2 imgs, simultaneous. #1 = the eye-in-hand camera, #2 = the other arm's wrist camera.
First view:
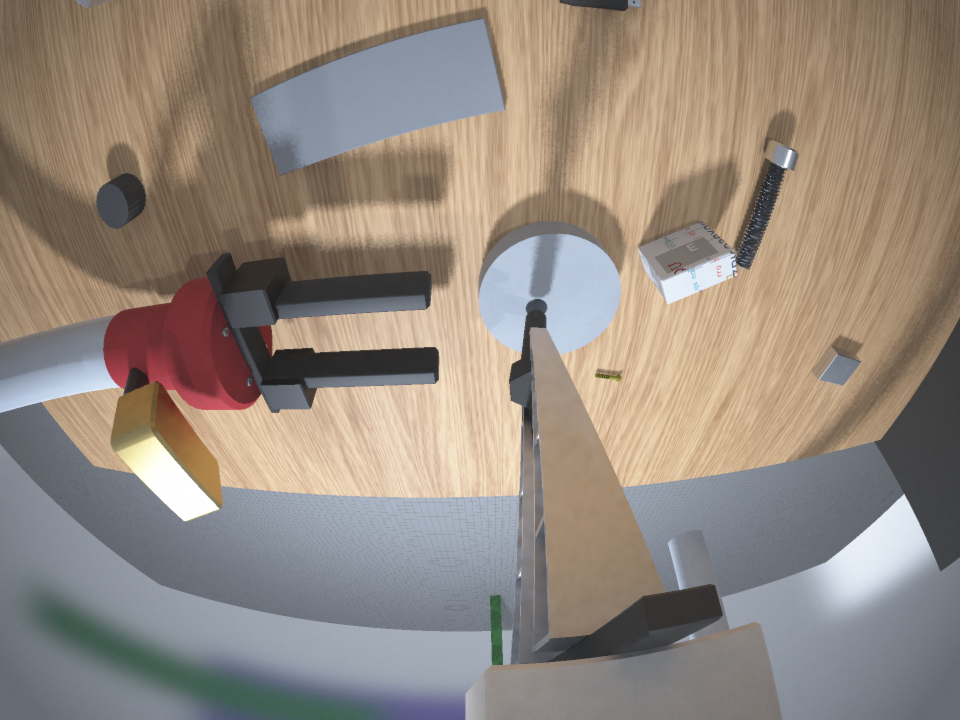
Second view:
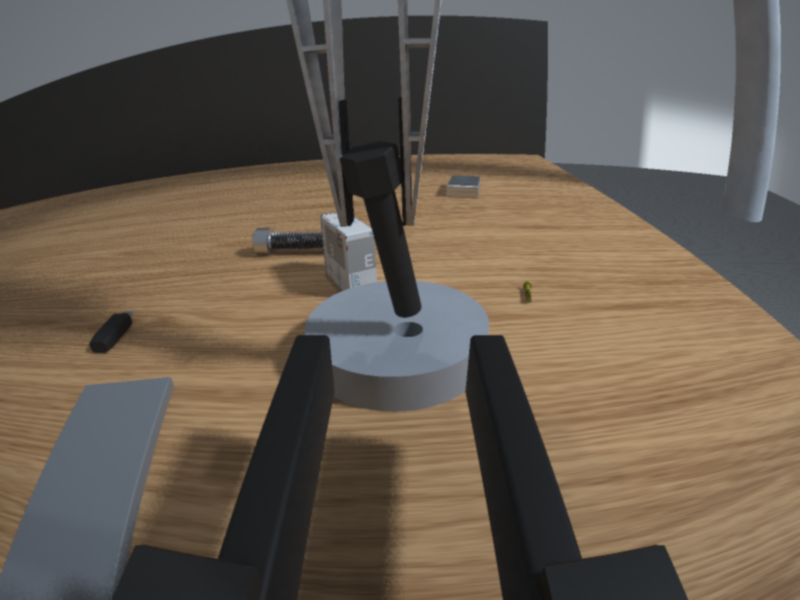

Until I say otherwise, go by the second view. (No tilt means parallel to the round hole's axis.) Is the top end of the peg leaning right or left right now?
Left

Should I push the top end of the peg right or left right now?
Right

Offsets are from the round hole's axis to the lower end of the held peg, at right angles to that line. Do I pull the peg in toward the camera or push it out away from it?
Push it out away from the camera, 1.5 mm.

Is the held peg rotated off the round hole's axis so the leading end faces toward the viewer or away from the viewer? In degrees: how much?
9 deg away

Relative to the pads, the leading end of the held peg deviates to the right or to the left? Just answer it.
Right
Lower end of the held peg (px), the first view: (536, 319)
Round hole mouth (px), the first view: (536, 308)
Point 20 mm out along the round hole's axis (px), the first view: (541, 330)
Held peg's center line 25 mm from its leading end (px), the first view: (534, 342)
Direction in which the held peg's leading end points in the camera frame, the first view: [0.15, -0.51, 0.85]
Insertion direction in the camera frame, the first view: [-0.01, -0.65, 0.76]
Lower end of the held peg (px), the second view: (408, 308)
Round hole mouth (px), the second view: (408, 329)
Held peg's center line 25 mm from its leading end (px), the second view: (394, 254)
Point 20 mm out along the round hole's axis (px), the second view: (407, 284)
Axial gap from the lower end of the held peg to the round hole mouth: 10.3 mm
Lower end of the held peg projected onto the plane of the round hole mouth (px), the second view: (408, 331)
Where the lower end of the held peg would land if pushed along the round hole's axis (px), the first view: (533, 308)
